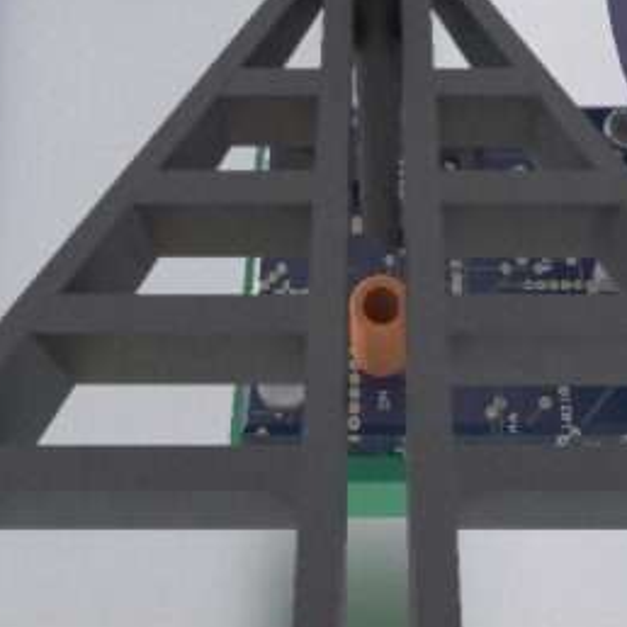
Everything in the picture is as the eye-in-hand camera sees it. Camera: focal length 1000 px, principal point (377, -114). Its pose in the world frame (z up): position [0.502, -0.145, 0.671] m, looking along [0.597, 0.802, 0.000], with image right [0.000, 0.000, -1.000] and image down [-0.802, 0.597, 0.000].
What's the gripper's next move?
It's lined up and straight, so push it straight in.
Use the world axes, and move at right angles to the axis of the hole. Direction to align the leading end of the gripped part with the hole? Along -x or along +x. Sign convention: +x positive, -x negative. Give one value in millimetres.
0.2
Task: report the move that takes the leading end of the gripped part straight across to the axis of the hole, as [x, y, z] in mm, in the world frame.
[0.2, 0.0, -0.2]
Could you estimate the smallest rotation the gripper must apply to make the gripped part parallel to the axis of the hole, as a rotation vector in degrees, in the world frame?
[1, 0, 0]
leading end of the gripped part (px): (380, 232)
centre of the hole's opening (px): (381, 305)
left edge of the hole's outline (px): (362, 305)
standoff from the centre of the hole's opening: 21.3 mm
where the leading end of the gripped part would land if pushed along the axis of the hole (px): (379, 307)
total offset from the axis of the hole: 0.3 mm
